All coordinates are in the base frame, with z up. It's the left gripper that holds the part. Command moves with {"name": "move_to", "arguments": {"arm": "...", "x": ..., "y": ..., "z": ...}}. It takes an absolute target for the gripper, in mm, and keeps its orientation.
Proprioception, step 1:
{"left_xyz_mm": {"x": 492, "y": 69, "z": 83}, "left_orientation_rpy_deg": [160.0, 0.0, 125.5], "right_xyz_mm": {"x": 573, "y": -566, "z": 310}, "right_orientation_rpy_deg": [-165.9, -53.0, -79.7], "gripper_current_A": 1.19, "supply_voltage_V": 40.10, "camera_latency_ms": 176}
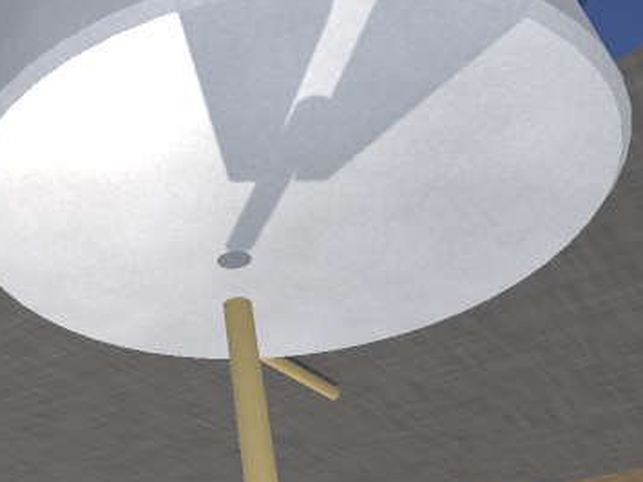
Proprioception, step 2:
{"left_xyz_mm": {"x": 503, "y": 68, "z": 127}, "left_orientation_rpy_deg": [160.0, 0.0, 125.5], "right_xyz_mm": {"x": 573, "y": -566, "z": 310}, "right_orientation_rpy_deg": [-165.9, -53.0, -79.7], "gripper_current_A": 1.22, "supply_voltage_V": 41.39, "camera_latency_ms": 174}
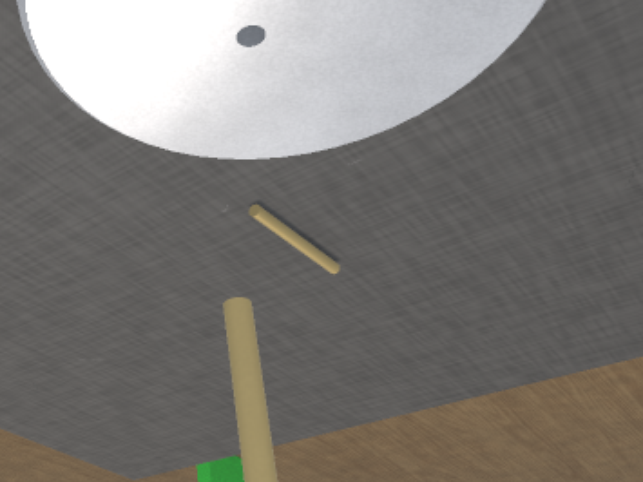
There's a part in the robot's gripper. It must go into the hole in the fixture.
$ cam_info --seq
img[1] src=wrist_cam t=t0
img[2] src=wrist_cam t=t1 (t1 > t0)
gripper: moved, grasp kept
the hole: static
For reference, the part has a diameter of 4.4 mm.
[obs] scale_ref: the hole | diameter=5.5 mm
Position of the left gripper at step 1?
{"x": 492, "y": 69, "z": 83}

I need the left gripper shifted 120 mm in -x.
{"name": "move_to", "arguments": {"arm": "left", "x": 383, "y": 68, "z": 127}}
